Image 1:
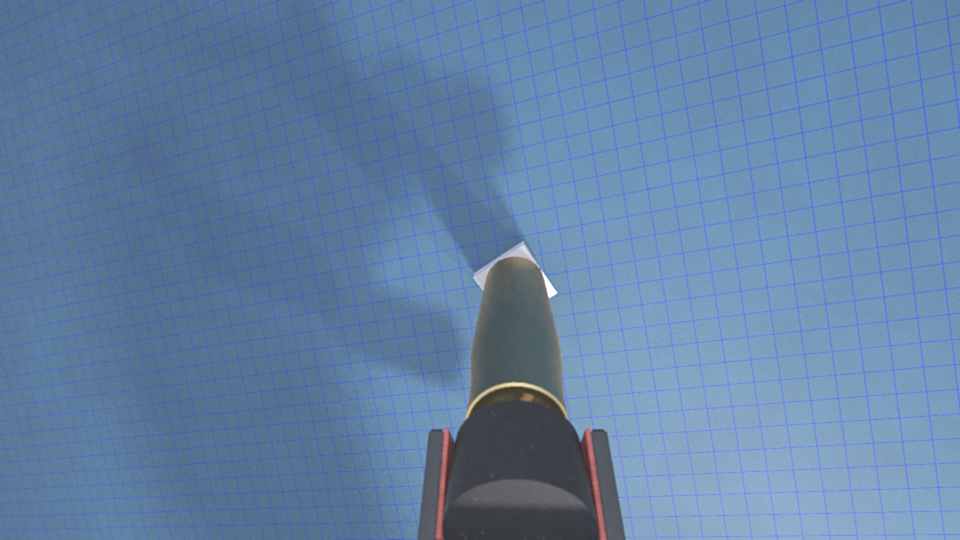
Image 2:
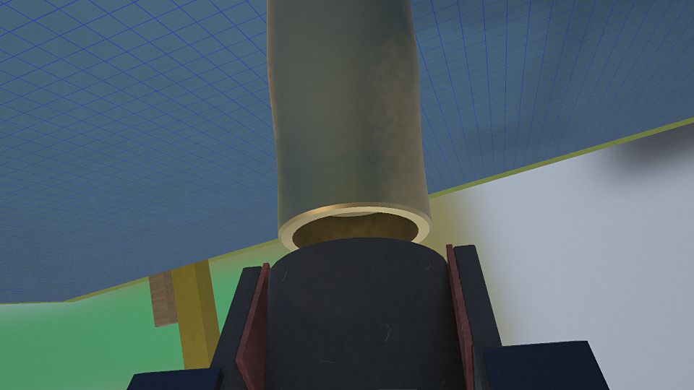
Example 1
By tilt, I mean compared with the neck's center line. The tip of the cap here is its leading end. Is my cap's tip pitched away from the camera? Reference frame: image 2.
Yes.
